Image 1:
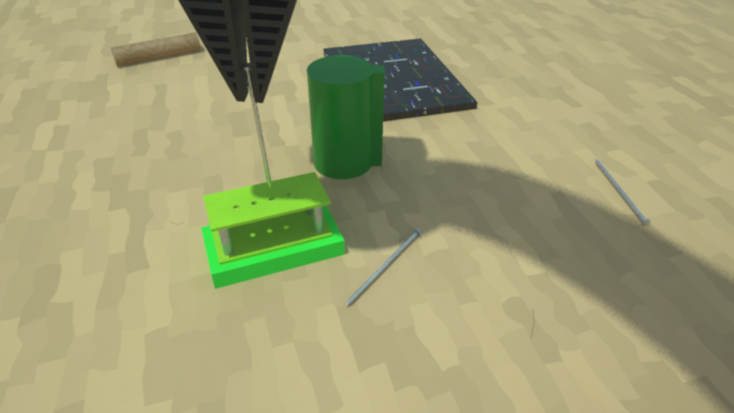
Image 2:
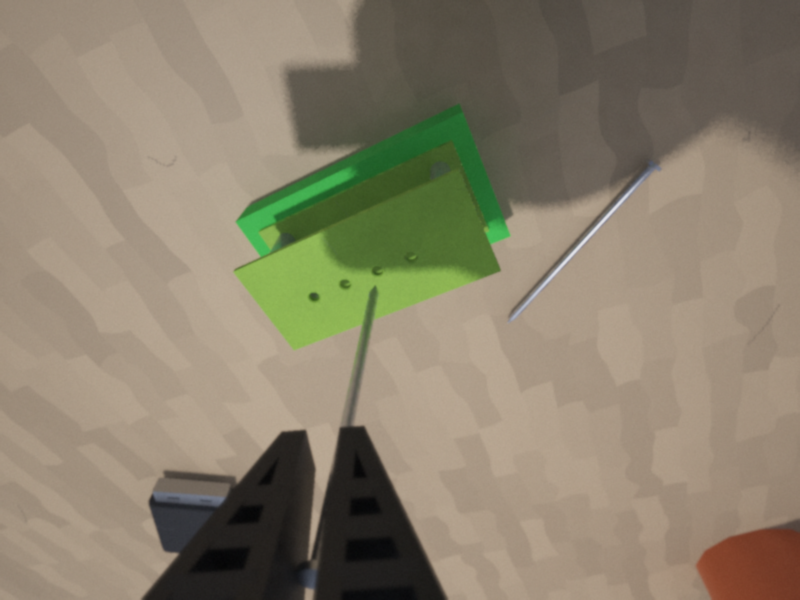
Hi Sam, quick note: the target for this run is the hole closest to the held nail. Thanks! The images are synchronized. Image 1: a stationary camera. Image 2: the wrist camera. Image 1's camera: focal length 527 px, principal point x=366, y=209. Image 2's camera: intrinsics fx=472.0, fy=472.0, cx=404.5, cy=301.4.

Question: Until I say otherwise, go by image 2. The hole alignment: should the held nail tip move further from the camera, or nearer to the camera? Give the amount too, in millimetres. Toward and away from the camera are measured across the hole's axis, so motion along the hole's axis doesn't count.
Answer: 0.0 mm
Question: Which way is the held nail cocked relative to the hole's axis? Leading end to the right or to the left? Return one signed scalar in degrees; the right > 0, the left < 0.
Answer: 2
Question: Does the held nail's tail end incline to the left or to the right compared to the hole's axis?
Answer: Left
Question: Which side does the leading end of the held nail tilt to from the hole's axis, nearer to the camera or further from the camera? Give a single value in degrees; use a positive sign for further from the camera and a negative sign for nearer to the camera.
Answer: 0
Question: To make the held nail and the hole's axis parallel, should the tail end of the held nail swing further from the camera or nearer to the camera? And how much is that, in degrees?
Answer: 0°
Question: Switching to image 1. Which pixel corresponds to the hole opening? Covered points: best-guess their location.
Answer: x=271, y=198
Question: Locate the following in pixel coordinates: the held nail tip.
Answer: x=270, y=188
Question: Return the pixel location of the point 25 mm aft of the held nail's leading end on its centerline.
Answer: x=261, y=143
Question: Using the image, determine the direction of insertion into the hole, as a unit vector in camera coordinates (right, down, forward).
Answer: [0.00, 0.77, 0.64]
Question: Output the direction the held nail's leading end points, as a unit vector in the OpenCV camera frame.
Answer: [0.03, 0.77, 0.64]
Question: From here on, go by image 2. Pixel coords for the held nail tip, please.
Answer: x=375, y=285
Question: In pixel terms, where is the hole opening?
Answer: x=377, y=271
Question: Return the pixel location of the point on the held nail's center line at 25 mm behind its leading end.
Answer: x=360, y=360
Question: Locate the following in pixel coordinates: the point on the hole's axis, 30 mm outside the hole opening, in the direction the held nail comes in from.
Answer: x=366, y=355
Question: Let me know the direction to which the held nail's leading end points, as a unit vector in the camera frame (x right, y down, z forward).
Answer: [0.06, -0.56, 0.83]
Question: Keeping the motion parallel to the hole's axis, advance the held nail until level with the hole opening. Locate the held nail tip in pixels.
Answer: x=377, y=271
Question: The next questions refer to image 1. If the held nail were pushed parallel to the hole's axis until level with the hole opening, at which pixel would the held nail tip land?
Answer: x=271, y=198
